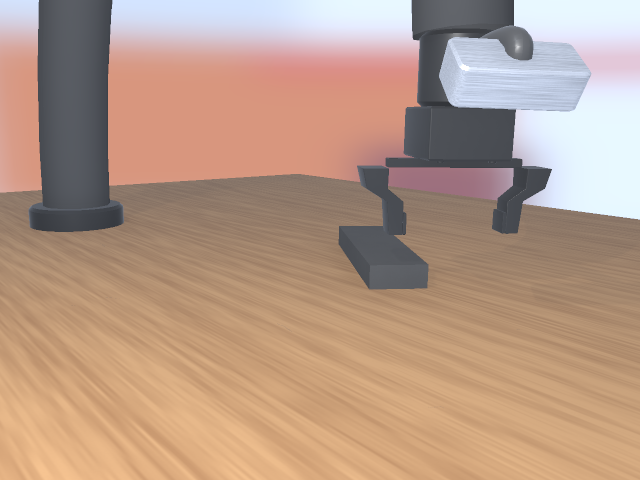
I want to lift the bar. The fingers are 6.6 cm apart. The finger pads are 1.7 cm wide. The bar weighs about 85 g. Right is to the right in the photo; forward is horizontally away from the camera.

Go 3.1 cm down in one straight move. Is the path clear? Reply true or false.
false
